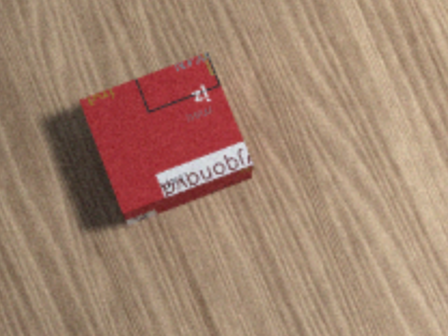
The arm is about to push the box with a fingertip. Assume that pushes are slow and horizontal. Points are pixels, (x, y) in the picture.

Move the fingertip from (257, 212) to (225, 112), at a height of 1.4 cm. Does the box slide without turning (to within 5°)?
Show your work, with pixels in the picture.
In the picture, it goes mostly up.
The center of mass is at (167, 140).
The push's line passes right of the center of mass.
Pushing up, right of the center of mass, turns it counterclockwise.
Answer: No.
